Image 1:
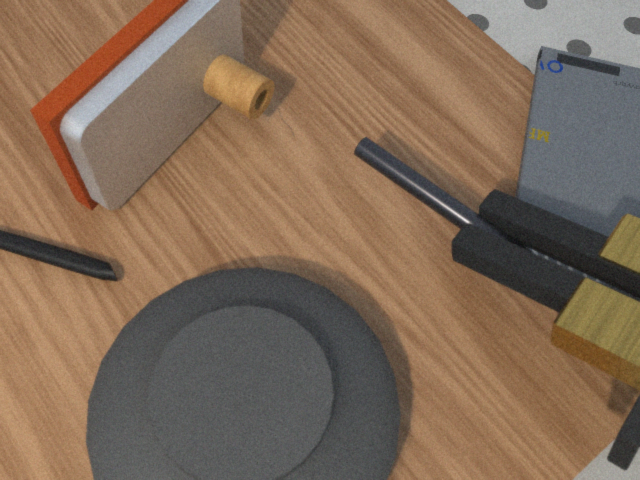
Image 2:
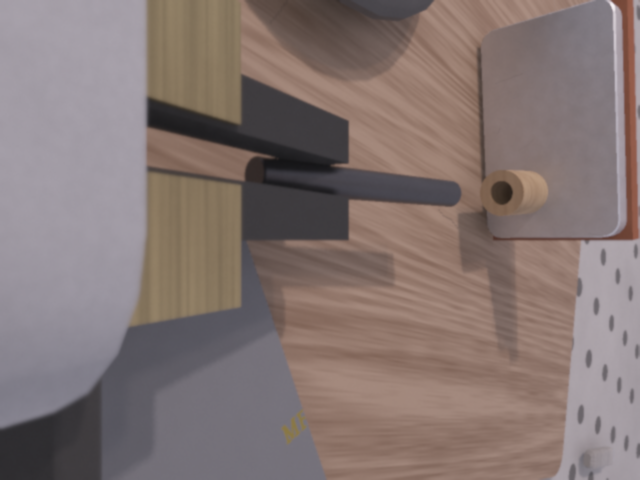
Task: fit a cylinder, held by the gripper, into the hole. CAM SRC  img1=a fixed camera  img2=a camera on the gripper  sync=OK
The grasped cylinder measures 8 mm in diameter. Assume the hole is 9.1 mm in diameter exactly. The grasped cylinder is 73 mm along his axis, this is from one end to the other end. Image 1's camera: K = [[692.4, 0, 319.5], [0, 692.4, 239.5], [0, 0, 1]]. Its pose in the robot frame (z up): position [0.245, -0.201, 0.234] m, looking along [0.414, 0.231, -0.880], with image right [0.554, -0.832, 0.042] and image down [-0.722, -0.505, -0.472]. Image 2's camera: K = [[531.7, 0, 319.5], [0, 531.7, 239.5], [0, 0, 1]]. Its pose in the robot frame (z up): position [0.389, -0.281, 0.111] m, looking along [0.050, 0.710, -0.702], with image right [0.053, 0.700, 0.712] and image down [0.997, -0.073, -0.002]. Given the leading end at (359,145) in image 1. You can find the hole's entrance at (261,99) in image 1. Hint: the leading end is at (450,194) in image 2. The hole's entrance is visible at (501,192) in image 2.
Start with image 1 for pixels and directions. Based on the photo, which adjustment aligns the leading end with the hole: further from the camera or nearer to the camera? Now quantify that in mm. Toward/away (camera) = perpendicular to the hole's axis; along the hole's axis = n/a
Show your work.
Image 1: leading end at (359,145), hole at (261,99)
Image 2: leading end at (450,194), hole at (501,192)
Let g be the gap along the axis, d the offset away from image 1's camera, and s the offset downward in image 1
s ≈ -3.1 mm
In image 1 it looks 39.6 mm out along the axis: 0.92 g + 0.39 d = 39.6
In image 2 it looks 0.0 mm across the axis (down is positive): 0.59 d - 0.81 s = 0.0
Solving: g = 44.8 mm, d = -4.3 mm
So: further, 4.3 mm

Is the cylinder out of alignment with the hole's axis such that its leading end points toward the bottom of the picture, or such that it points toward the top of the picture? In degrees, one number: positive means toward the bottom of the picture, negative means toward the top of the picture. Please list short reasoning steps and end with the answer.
Leading end at (359,145)
50 mm back along its center line: (471,223)
If it were straight, that would be at (479,212)
The difference has a component of 13.4 px toward the bottom of the picture
At about 2.84 px/mm, that's 13.4 / 2.84 = 4.7 mm
Its tail end leans asin(4.7 / 50) = 5° that way, so its leading end points toward the top of the picture
So: -5

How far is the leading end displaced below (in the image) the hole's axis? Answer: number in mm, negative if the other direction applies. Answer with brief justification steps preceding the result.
Leading end at (359,145), hole at (261,99)
Gap along the axis ≈ 44.9 mm
Pushed straight in, it lands at (261,90)
Its miss has a component of 8.1 px toward the top of the picture
Scale that way ≈ 2.59 px/mm
Offset = 8.1 / 2.59 = 3.1 mm
So: -3.1
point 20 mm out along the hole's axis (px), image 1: (303,123)
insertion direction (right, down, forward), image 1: [-0.83, -0.50, 0.23]
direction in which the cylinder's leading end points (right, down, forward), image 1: [-0.79, -0.58, 0.21]
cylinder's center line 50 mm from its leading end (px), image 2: (331,182)
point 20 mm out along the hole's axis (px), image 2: (474,193)
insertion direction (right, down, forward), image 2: [0.70, -0.07, 0.71]
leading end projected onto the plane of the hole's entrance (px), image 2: (515,192)

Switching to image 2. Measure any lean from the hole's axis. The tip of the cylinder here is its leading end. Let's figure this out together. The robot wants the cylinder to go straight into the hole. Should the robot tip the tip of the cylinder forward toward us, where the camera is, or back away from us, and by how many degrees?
Back away from us, 4 degrees.

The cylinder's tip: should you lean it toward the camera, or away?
away
